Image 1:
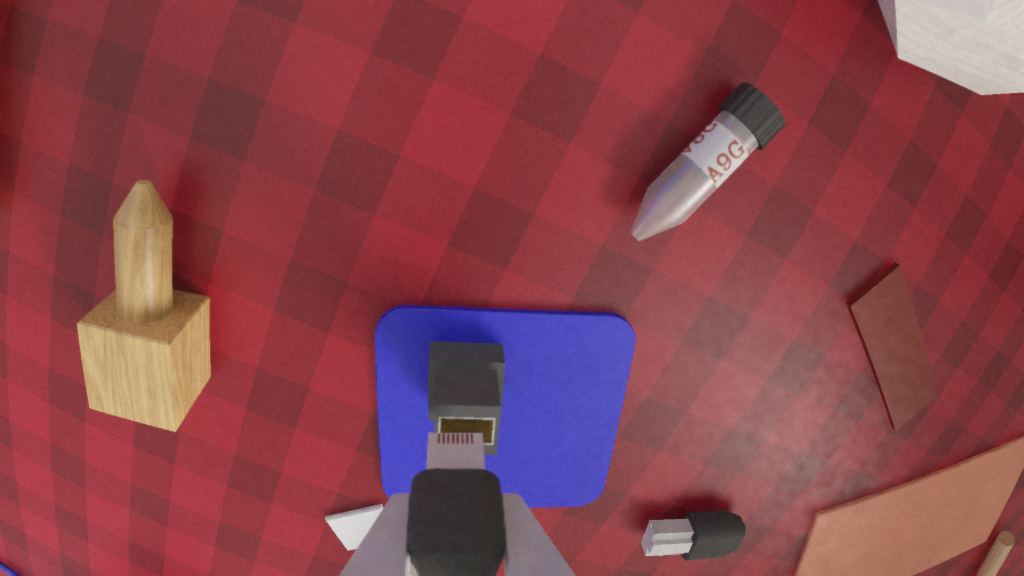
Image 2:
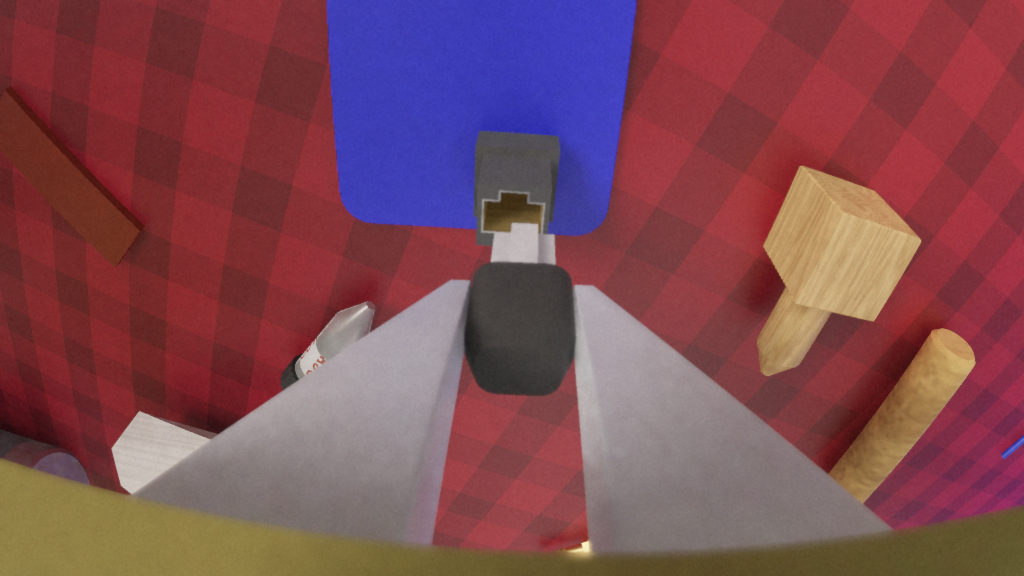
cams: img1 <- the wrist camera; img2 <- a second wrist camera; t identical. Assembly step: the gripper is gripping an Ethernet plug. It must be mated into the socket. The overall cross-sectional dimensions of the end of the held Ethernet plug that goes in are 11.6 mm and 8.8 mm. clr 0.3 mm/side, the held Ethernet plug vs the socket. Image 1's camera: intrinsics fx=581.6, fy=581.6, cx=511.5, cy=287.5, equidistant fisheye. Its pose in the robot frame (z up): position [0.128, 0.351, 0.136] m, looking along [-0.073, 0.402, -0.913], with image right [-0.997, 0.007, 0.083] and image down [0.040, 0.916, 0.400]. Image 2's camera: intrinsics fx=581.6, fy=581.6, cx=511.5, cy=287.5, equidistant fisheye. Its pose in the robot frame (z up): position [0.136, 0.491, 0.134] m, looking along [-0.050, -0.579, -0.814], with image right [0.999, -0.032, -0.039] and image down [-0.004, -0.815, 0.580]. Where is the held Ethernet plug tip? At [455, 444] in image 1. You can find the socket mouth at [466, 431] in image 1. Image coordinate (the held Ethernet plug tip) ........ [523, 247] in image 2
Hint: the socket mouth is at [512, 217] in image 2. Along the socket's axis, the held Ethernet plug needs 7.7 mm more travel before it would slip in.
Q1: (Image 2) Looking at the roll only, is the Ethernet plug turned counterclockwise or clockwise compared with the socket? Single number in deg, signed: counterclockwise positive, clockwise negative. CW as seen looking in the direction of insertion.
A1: 1.7
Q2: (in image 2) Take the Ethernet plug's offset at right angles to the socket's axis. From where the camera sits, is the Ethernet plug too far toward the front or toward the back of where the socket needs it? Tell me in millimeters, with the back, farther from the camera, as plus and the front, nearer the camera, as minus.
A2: +2.3 mm
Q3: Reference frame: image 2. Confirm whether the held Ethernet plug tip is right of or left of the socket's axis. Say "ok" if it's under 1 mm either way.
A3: Right
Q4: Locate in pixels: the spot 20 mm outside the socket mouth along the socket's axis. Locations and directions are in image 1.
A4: [468, 490]
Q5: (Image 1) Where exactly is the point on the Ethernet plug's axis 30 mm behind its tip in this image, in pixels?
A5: [456, 547]
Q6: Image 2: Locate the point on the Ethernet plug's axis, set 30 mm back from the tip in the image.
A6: [519, 347]
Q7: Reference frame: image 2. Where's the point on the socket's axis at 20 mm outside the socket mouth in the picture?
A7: [508, 271]
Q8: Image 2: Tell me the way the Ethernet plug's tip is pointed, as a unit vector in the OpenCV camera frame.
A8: [0.04, -0.58, 0.81]
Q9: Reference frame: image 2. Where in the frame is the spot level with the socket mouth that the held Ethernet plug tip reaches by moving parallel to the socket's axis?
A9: [524, 228]
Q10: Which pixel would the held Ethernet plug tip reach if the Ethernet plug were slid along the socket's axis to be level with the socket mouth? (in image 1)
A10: [455, 423]
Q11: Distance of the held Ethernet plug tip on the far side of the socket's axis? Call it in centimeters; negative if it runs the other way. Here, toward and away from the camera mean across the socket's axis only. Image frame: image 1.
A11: -0.23
